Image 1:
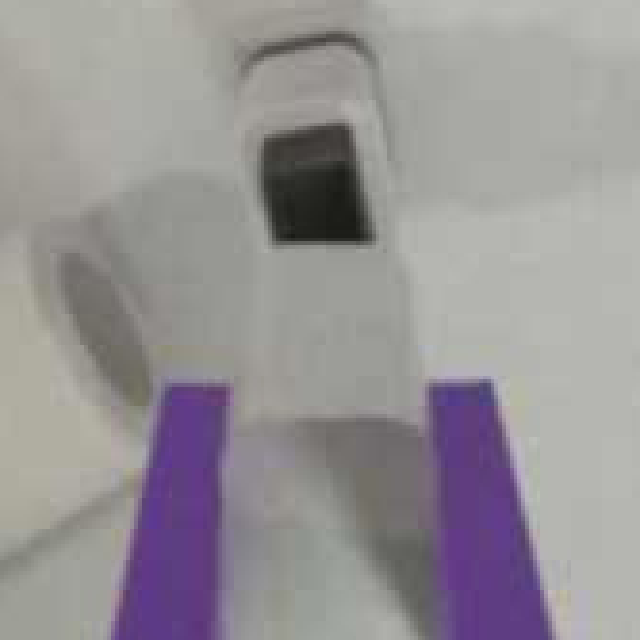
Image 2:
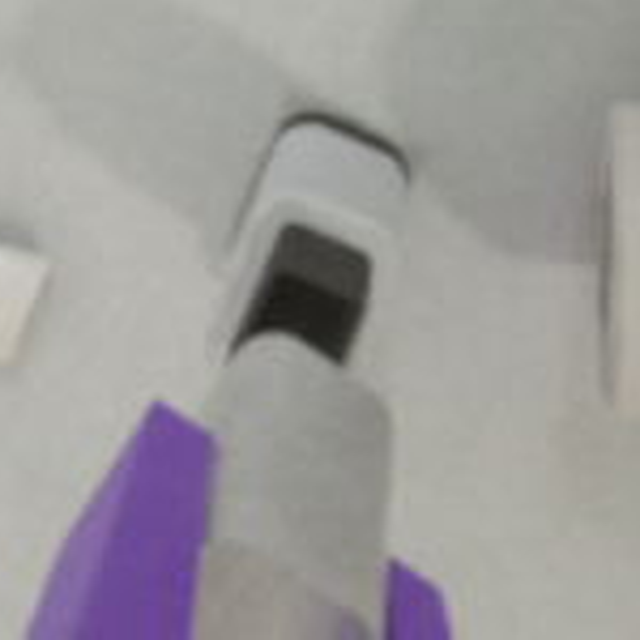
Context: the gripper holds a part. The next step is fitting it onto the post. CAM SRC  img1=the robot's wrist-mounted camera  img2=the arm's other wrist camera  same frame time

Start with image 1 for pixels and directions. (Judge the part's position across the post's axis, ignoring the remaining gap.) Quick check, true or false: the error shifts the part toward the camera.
False
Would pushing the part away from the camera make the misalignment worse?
Yes
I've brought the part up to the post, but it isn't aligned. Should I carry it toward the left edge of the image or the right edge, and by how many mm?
The left edge, 1 mm
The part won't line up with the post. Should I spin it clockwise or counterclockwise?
Spin it 10° counterclockwise.
